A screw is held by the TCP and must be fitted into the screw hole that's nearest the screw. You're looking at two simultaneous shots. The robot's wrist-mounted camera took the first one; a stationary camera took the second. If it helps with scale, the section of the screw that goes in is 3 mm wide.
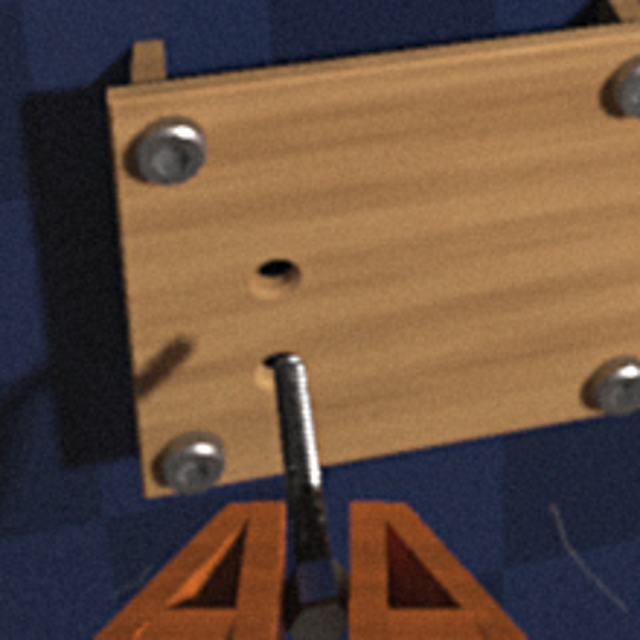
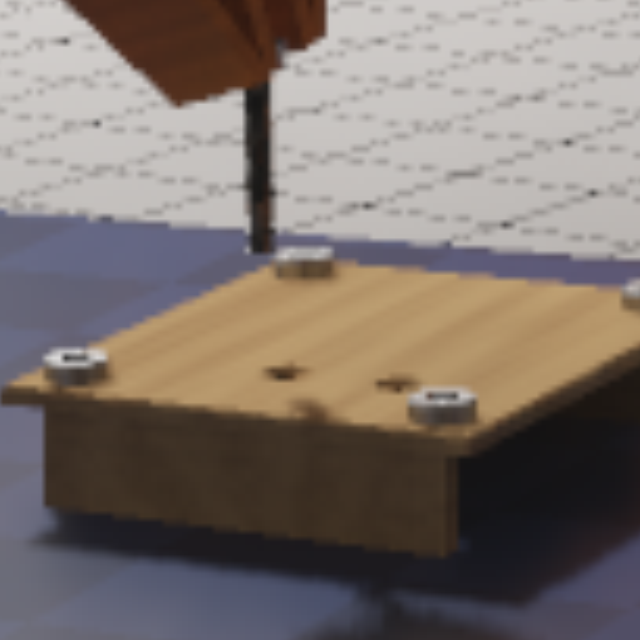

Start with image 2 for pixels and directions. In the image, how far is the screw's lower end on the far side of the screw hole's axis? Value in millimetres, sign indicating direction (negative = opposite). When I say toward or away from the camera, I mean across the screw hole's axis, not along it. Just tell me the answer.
1.3
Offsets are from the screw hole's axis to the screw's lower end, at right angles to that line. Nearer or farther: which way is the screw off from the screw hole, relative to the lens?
Farther
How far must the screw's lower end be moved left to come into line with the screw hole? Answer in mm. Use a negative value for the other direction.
-2.4
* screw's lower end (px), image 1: (288, 367)
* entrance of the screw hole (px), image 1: (275, 279)
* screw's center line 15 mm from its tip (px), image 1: (310, 545)
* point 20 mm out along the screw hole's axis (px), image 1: (300, 483)
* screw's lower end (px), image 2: (260, 251)
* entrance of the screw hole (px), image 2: (287, 372)
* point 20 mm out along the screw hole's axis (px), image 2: (284, 168)
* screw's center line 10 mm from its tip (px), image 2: (258, 148)
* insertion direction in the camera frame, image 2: [0.06, 0.93, 0.36]
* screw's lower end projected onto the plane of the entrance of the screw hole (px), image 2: (262, 369)
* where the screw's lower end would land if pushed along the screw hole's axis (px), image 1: (275, 258)
